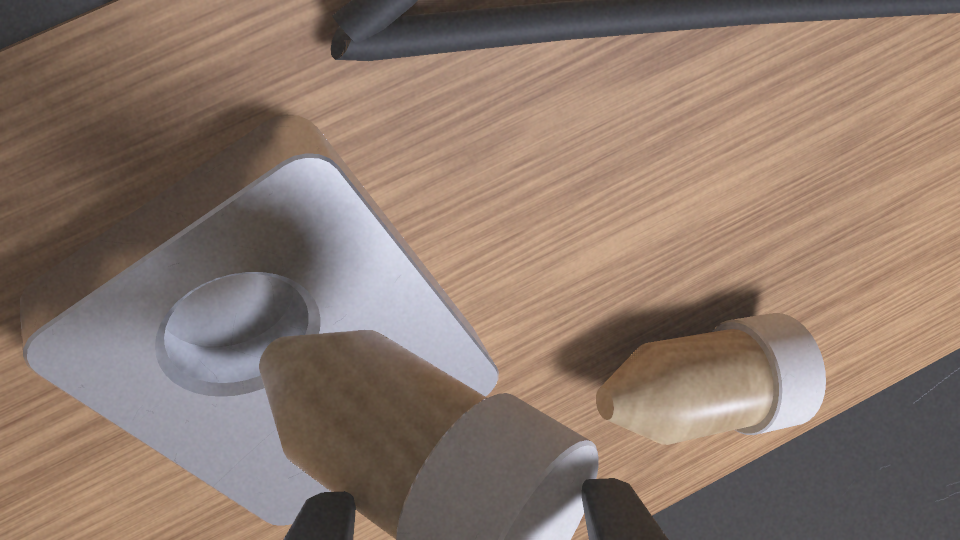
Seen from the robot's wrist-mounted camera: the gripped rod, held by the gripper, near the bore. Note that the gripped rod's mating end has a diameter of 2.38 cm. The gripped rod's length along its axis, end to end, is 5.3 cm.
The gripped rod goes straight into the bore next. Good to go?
Not yet. Tilt the gripped rod's rear end 28° left and 3° toward the camera, pivoting on its tip. Move the gripped rod 4.4 mm left and 0.8 mm away from the camera. Then slide it straight in.
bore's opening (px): (240, 337)
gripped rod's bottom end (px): (276, 356)
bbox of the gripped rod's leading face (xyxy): [258, 336, 293, 377]
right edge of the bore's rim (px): (309, 313)
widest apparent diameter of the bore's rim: 148 px
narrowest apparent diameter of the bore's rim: 104 px
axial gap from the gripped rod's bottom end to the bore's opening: 8.0 mm
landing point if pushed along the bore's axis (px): (265, 325)
